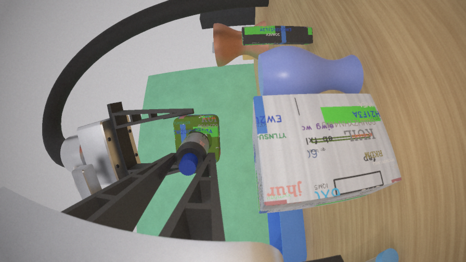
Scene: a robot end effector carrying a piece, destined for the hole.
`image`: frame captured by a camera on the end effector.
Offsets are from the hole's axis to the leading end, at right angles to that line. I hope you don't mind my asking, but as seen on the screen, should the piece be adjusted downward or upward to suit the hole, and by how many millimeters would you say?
Downward, 3.9 mm
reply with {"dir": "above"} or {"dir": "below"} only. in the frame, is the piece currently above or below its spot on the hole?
{"dir": "above"}
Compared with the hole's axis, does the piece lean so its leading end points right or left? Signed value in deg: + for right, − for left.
-4
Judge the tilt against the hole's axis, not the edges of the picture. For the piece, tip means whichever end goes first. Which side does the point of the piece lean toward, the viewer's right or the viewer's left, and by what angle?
The viewer's left, 4°
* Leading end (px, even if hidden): x=197, y=143
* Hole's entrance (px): x=199, y=140
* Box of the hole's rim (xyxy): [186, 128, 212, 152]
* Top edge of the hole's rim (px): x=198, y=127
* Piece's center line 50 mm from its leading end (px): x=187, y=166
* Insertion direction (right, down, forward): [-0.01, -0.24, 0.97]
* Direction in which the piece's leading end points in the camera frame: [-0.08, -0.24, 0.97]
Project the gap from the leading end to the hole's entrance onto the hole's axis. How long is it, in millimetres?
Can't tell exactly from this far: probably 7 to 27 mm. A closer look would help.
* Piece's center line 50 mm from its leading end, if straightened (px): x=182, y=166
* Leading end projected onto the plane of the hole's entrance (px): x=201, y=136
